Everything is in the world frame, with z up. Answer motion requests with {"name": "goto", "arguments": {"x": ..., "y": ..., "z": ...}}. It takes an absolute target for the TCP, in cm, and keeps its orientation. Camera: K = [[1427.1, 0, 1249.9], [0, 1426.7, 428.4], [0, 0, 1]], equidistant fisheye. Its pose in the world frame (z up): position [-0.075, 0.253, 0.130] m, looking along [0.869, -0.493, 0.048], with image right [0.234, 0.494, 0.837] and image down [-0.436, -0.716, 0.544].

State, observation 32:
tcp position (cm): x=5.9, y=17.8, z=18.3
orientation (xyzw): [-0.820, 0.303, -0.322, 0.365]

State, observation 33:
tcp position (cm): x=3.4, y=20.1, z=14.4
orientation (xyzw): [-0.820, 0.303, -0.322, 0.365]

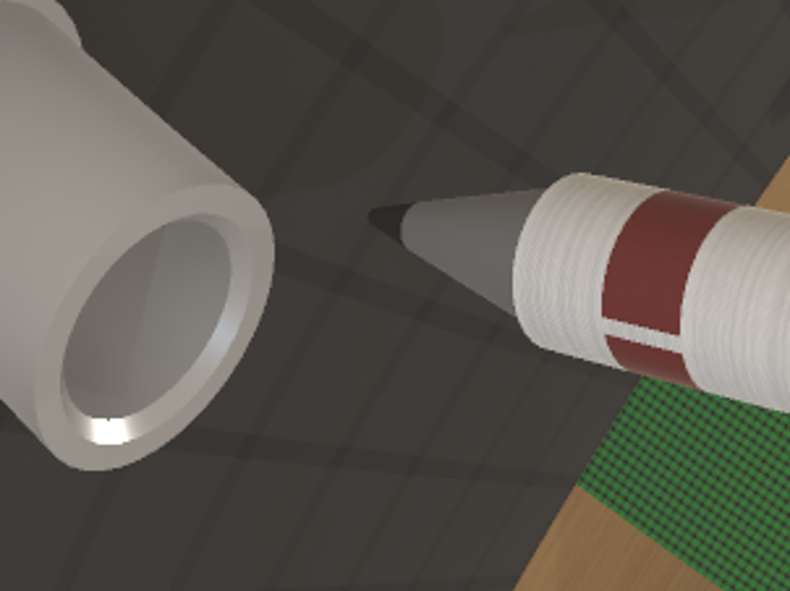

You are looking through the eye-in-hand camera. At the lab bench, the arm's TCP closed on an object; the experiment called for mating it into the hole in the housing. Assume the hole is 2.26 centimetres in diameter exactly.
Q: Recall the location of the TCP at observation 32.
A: x=5.9, y=17.8, z=18.3
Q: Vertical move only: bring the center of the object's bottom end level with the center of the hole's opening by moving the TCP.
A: {"name": "goto", "arguments": {"x": 3.4, "y": 20.1, "z": 14.4}}
